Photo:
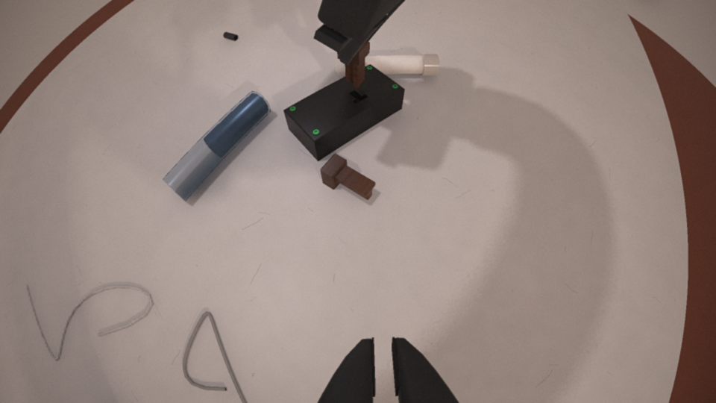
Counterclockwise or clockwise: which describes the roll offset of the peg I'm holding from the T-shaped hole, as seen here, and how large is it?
Counterclockwise, 24°.
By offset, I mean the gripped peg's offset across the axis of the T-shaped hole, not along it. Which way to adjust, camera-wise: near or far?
Near.
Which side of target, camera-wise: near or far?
Far.
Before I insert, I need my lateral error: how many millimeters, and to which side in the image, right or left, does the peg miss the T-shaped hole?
2 mm, left
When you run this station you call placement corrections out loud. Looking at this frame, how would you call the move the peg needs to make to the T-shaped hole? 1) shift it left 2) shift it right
2
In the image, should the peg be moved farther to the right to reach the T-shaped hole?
Yes
